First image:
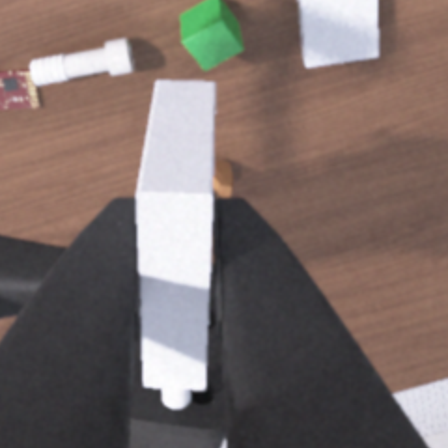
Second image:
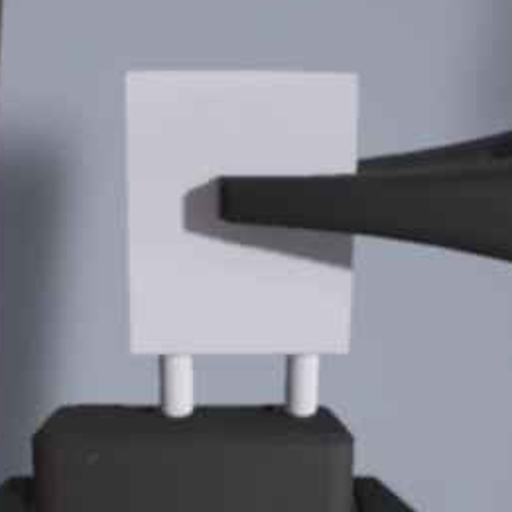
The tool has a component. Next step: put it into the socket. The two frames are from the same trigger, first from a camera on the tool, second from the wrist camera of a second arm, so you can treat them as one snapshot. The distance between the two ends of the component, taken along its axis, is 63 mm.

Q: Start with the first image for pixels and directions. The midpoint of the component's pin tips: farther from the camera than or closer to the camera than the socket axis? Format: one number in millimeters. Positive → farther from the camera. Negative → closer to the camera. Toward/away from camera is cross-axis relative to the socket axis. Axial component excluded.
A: -4.1
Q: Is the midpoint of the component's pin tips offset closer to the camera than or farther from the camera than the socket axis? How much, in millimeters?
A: Closer, 4.1 mm
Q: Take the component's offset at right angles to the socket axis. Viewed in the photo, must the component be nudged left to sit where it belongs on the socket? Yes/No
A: No
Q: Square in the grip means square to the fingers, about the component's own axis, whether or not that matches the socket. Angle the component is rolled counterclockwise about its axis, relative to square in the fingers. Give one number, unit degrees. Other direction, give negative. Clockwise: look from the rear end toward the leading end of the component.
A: -3
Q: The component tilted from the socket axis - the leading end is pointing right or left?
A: Right
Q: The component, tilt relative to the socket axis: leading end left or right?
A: Right
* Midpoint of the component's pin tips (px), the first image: (179, 359)
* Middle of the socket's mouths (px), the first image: (202, 354)
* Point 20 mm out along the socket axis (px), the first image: (219, 296)
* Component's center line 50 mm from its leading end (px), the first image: (180, 189)
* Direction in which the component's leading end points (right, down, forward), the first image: [0.01, 0.87, 0.49]
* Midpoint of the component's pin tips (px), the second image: (237, 412)
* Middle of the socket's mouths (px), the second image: (220, 409)
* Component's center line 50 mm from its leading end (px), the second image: (240, 147)
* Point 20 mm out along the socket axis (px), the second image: (220, 309)
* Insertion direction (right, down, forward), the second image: [0.00, 0.99, 0.16]
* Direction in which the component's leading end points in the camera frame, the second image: [0.00, 0.95, 0.32]
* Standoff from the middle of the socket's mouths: 0.6 mm
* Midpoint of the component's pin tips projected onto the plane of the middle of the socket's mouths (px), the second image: (237, 415)
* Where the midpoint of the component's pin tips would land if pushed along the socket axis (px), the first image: (179, 361)
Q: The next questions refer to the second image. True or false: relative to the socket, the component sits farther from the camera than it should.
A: False
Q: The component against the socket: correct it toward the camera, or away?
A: away
